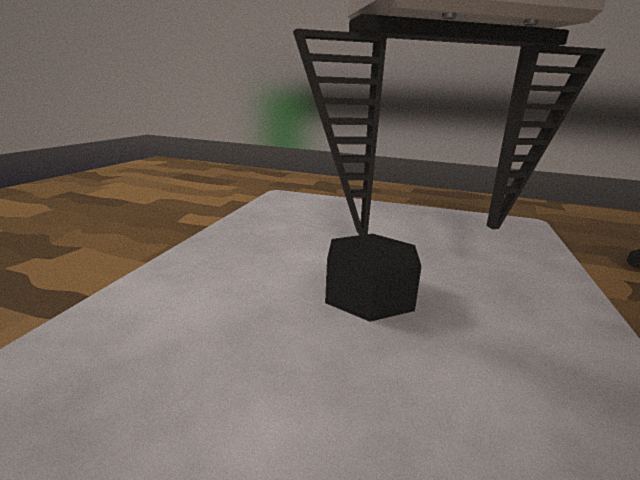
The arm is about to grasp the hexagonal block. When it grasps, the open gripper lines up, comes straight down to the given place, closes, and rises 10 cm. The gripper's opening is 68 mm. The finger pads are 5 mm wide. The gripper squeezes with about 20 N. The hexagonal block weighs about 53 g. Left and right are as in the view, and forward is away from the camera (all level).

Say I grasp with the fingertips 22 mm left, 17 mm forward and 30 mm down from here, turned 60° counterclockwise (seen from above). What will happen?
It's held firmly, and lifts cleanly.

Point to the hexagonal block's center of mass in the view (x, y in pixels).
[371, 273]
